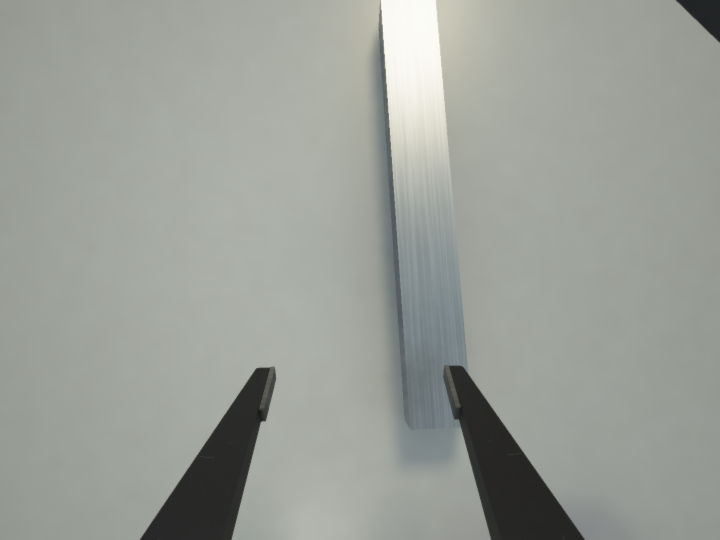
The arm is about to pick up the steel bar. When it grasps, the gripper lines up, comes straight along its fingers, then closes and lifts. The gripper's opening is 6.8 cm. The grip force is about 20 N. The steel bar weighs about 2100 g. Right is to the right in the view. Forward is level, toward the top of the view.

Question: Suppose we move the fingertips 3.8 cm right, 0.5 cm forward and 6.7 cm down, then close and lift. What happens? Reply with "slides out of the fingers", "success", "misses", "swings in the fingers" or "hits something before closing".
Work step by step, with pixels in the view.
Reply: Open fingertips: (367, 353) and (489, 352)
Their height above the table: 2.7 cm
Way in: clear.
The fingers overlap it by 0.6 cm from their tips.
Width at the pads: 3.3 cm
Once gripped, the pads press on it head-on.
Weight: about 2100 g
Center of mass: (419, 201)
That's more twist than the pads can resist.
Answer: swings in the fingers
